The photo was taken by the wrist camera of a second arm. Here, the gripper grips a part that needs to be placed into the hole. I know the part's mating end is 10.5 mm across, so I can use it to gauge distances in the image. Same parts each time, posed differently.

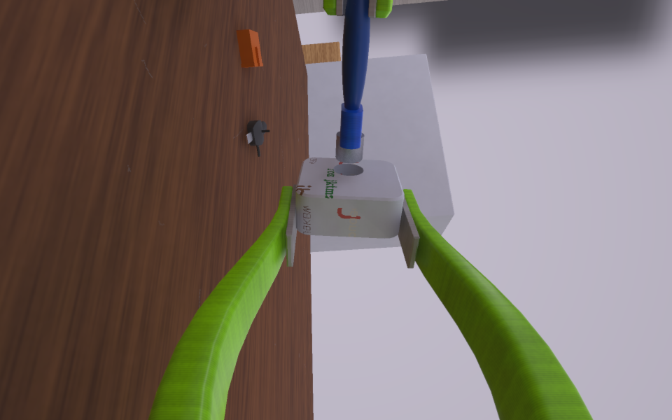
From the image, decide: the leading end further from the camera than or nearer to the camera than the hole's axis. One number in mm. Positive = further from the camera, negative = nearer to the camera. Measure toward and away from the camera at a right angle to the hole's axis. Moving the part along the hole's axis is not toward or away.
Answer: 0.0
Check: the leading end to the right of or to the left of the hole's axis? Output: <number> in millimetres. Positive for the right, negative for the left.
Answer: -0.1
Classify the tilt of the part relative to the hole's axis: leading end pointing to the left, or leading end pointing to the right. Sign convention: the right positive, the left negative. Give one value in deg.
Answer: 0
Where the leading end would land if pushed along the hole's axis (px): (348, 169)
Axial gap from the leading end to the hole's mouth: 4.6 mm

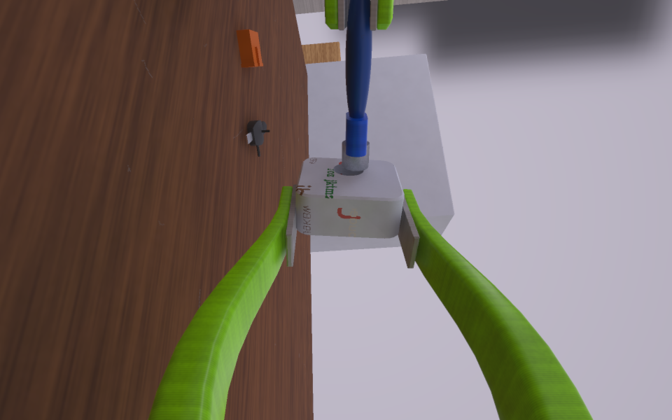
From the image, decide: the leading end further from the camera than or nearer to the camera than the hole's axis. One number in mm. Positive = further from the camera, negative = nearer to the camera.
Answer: -0.3
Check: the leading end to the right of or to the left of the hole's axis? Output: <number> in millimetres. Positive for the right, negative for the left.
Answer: 2.5
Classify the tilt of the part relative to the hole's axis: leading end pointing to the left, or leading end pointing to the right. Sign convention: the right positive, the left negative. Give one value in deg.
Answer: 2
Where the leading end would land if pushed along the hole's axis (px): (354, 170)
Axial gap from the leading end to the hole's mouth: 1.5 mm

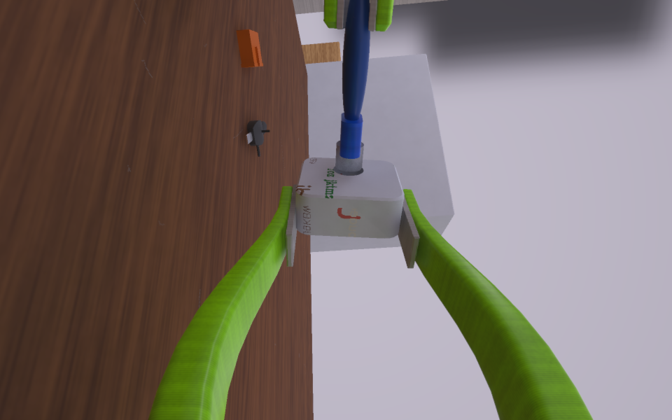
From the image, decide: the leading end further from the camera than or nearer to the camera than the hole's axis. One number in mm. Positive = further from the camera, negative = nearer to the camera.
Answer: 0.0
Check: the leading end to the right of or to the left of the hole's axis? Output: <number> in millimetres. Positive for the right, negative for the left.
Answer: 0.0
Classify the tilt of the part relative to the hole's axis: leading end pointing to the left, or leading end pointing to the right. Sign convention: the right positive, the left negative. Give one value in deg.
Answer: 0
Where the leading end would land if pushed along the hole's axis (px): (348, 169)
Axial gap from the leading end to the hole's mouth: 0.9 mm

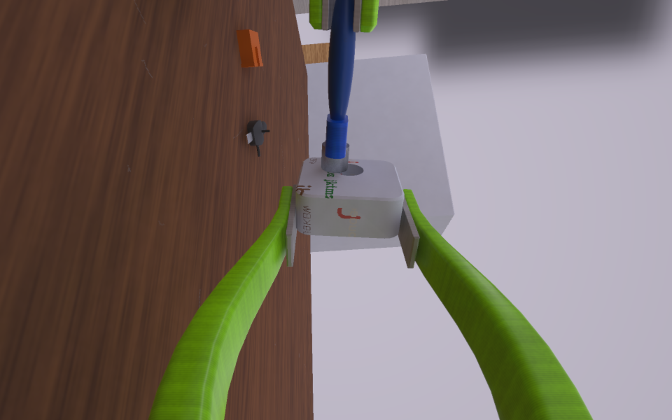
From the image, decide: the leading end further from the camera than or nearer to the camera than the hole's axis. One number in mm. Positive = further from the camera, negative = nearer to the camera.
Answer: -0.3
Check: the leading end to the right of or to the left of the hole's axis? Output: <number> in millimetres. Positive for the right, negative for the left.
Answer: -5.6
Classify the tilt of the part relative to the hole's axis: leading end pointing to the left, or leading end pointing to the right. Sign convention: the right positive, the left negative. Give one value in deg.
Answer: -1
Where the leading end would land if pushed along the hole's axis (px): (334, 169)
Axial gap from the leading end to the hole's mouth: 0.4 mm

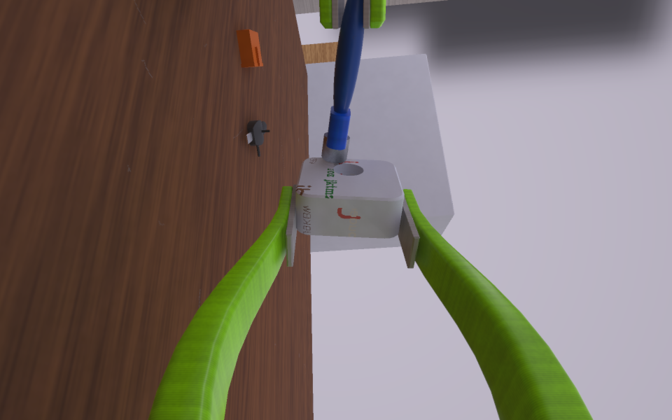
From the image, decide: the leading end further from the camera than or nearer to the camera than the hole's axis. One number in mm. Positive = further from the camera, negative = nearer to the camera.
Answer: 8.2
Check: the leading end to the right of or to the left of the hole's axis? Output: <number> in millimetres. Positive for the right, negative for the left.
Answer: -6.1
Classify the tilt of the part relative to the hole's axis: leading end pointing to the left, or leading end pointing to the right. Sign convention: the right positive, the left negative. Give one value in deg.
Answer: -5
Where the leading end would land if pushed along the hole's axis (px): (333, 160)
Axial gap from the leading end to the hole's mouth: 1.1 mm

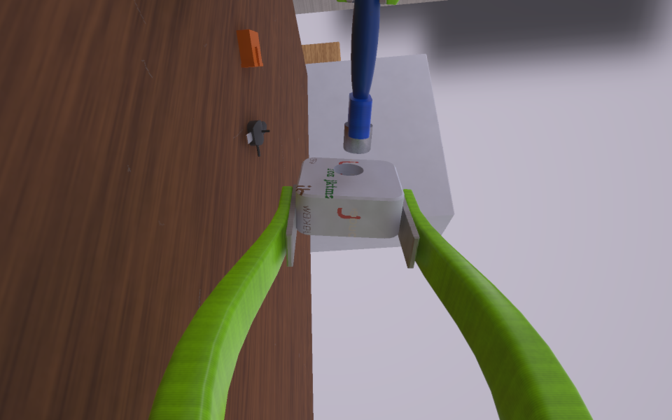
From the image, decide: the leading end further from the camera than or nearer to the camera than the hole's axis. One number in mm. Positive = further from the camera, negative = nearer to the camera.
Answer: 0.5
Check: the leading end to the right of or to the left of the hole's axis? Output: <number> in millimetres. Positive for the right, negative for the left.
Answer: 2.7
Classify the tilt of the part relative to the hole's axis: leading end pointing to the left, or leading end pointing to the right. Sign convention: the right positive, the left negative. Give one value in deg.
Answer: 0
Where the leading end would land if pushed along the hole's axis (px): (355, 169)
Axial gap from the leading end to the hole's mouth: 8.4 mm
